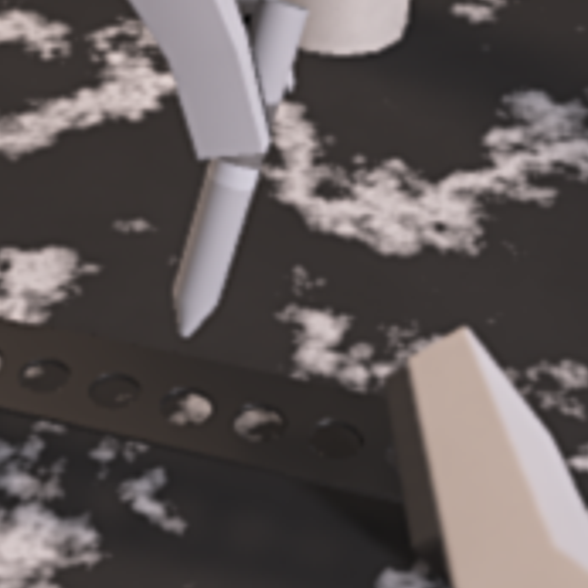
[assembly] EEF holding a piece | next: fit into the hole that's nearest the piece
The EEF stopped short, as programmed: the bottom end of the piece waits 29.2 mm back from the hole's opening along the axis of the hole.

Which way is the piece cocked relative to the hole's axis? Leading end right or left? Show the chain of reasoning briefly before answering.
Leading end at x=184, y=333
50 mm back along its center line: x=241, y=142
If it were straight, that would be at x=179, y=160
The difference has a component of 64.8 px right
At about 4.38 px/mm, that's 64.8 / 4.38 = 14.8 mm
Its tail end leans asin(14.8 / 50) = 17° that way, so its leading end points left
Answer: left

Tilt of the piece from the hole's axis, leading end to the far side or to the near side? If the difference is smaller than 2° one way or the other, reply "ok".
near side

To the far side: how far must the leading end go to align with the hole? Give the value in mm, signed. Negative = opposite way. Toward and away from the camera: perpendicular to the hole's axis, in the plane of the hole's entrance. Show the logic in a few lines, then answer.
Leading end at x=184, y=333, hole at x=186, y=406
Gap along the axis ≈ 29.2 mm
Pushed straight in, it lands at x=186, y=413
Its miss has a component of 7.8 px to the near side
Scale that way ≈ 2.52 px/mm
Offset = 7.8 / 2.52 = 3.1 mm
Answer: 3.1
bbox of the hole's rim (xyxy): [161, 388, 210, 423]
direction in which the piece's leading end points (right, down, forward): [-0.28, 0.82, 0.50]
